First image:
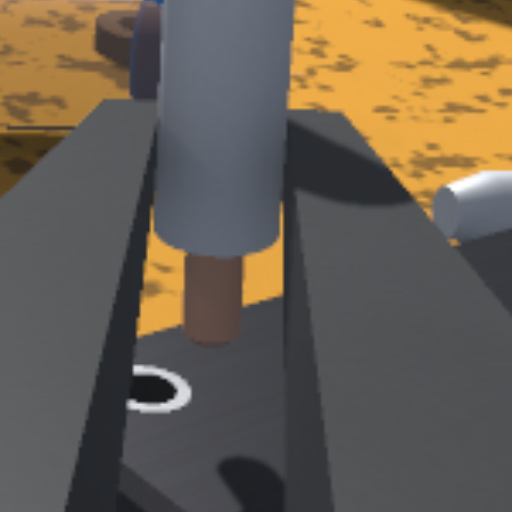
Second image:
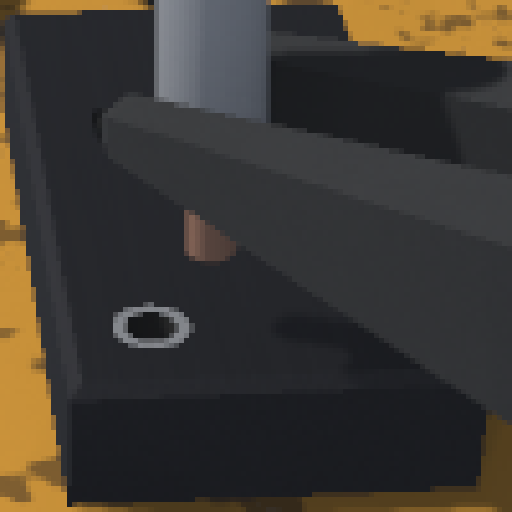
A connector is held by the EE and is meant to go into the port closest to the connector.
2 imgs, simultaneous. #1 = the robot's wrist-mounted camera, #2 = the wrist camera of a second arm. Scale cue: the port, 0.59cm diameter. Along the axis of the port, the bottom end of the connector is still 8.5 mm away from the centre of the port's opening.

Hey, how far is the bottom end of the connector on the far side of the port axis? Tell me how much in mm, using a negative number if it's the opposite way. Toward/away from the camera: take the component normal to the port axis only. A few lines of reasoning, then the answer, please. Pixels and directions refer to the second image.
The second image: tip at (211, 253), port at (151, 327)
The first image: tip at (210, 337), port at (146, 388)
Let g be the gap along the axis, d the offset away from the second image's camera, and s the offset to the right in the second image
s ≈ 6.2 mm
In the second image it looks 8.2 mm out along the axis: 0.84 g + 0.54 d - 0.01 s = 8.2
In the first image it looks 5.2 mm across the axis (right is positive): 0.82 d + 0.57 s = 5.2
Solving: g = 8.5 mm, d = 2.0 mm
=> 2.0
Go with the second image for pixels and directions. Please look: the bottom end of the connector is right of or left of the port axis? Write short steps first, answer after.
Tip at (211, 253), port at (151, 327)
Gap along the axis ≈ 8.5 mm
Pushed straight in, it lands at (207, 319)
Its miss has a component of 56.2 px right
Scale that way ≈ 9.06 px/mm
Offset = 56.2 / 9.06 = 6.2 mm
=> right
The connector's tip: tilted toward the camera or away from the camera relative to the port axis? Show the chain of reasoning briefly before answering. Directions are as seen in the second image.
Tip at (211, 253)
20 mm back along its center line: (212, 96)
If it were straight, that would be at (220, 89)
The difference has a component of 6.5 px toward the camera
At about 4.44 px/mm, that's 6.5 / 4.44 = 1.5 mm
Its back end leans asin(1.5 / 20) = 4° that way, so its tip points away from the camera
=> away
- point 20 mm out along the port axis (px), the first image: (172, 201)
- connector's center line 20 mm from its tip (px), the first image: (221, 138)
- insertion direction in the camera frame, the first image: [-0.13, 0.94, 0.31]
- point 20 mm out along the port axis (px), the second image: (157, 168)
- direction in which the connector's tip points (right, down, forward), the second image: [0.07, 0.77, 0.63]
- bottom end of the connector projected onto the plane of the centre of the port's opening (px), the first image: (198, 416)
